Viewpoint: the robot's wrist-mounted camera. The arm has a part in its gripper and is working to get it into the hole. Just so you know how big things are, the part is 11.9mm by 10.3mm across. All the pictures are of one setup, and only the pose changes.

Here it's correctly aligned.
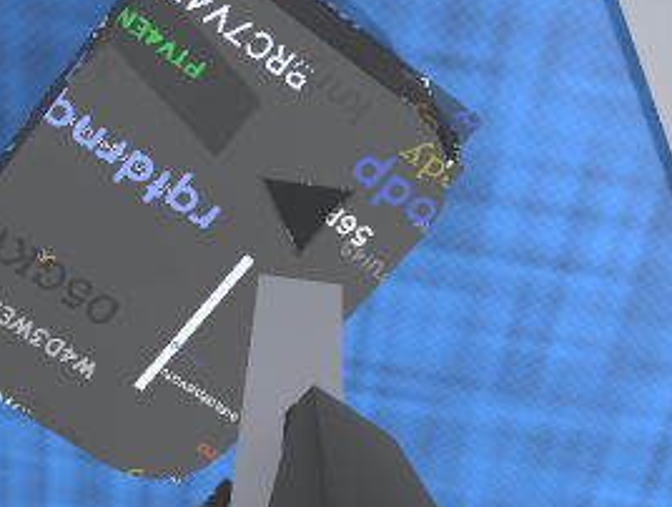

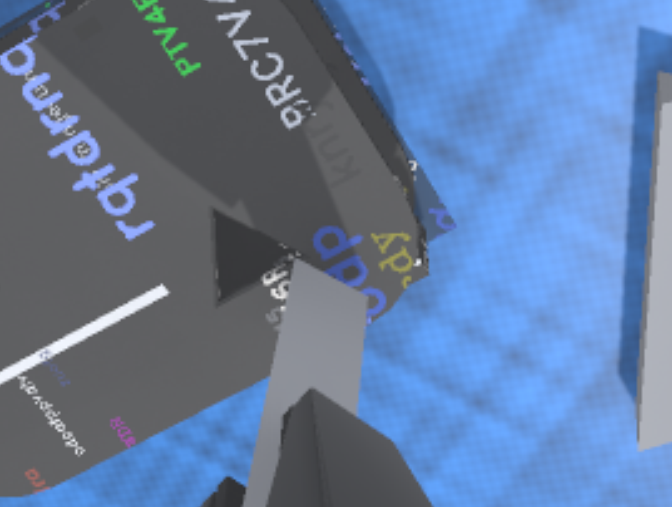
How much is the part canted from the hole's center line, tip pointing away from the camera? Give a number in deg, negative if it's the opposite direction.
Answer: -2

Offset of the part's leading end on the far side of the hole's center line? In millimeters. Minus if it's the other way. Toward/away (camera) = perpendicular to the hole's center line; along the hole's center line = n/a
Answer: 3

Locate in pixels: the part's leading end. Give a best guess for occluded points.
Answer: [319, 295]

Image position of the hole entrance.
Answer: [245, 257]

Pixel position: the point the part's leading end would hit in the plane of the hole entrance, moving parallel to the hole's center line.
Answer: [320, 285]
